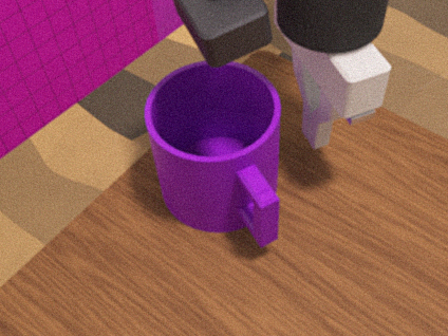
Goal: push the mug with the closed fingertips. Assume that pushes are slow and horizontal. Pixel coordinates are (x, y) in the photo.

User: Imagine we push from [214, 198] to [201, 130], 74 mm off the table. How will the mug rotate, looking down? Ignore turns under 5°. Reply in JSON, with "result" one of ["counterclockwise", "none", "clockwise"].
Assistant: {"result": "clockwise"}
